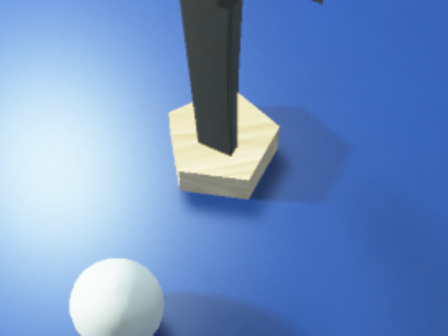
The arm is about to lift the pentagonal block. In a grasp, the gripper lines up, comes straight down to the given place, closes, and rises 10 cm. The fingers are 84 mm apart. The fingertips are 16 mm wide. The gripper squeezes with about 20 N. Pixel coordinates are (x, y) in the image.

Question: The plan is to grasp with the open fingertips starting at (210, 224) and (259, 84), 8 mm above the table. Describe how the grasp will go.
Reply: It's held firmly, and lifts cleanly.
